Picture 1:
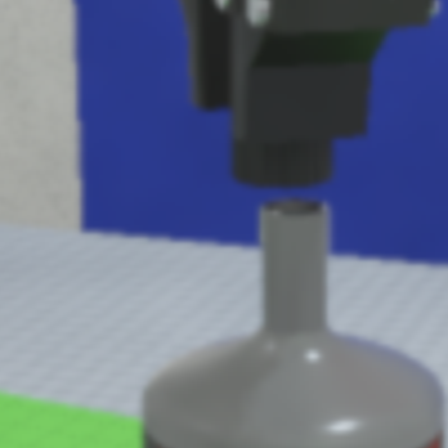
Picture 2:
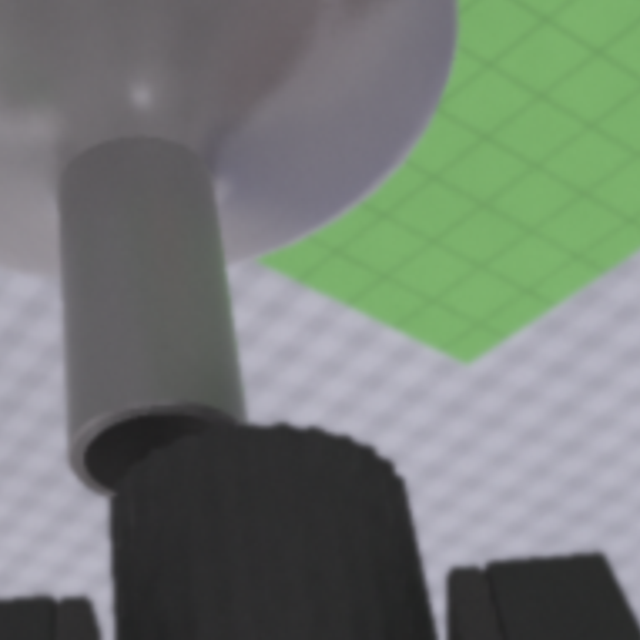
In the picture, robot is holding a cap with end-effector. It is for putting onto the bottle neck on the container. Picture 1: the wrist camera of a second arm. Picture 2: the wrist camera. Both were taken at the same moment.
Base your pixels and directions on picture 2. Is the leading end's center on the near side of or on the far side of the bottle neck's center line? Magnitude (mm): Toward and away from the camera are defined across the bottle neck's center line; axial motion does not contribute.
Near side, 0.6 mm
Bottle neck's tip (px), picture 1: [294, 206]
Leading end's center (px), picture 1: [281, 175]
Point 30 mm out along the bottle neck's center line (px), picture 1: [294, 17]
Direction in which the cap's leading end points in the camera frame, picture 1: [-0.03, 0.95, 0.31]
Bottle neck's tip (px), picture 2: [159, 457]
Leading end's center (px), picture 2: [257, 507]
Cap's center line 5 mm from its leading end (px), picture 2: [268, 598]
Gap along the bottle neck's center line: 3.8 mm
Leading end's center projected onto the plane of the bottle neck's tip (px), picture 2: [247, 444]
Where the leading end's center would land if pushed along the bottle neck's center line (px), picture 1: [281, 198]
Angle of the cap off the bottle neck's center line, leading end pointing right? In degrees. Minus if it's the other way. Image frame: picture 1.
0
